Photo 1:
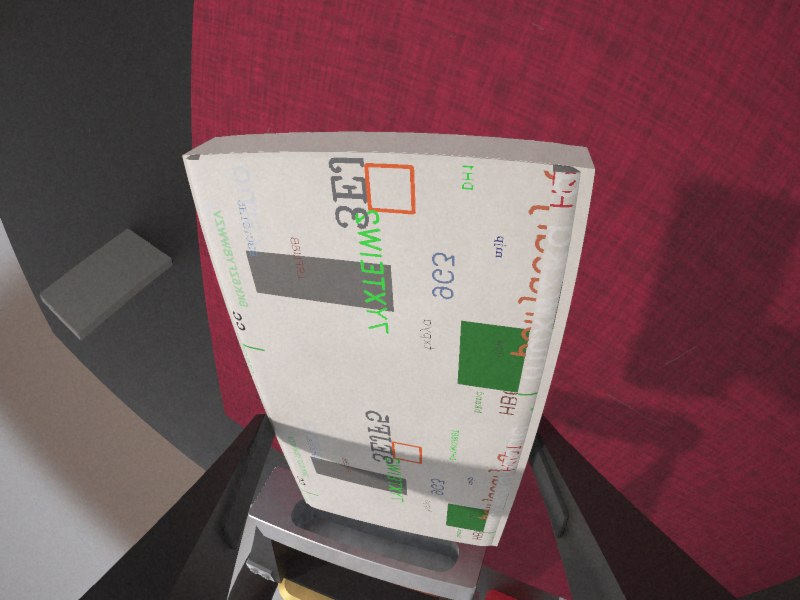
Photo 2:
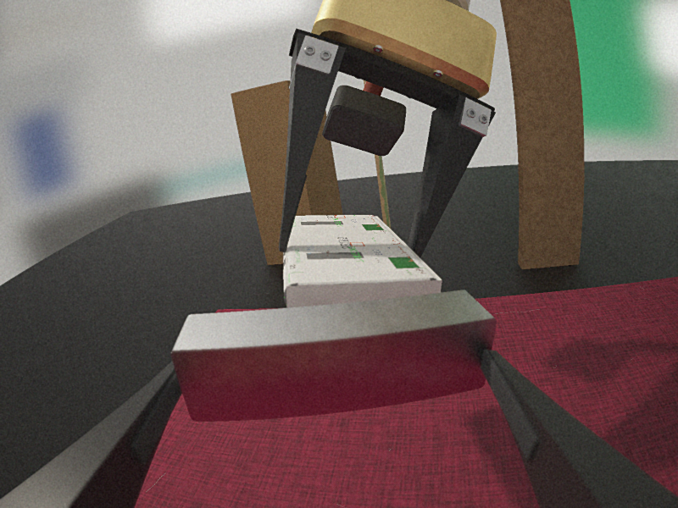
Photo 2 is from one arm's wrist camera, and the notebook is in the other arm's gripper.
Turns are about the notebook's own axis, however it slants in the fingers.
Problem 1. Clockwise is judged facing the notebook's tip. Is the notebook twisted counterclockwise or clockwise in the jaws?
counterclockwise
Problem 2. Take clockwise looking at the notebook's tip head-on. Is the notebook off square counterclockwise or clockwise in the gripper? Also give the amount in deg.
17° counterclockwise
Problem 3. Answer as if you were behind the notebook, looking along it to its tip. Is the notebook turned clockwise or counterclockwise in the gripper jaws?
clockwise
